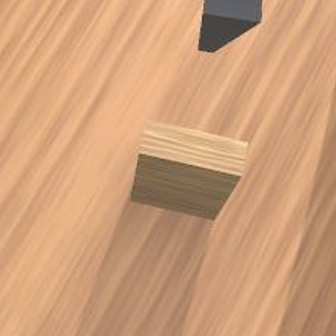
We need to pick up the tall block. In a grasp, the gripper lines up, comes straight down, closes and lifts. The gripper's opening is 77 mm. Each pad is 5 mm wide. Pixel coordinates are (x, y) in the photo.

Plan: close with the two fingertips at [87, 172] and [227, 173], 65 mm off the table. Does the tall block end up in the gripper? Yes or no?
No
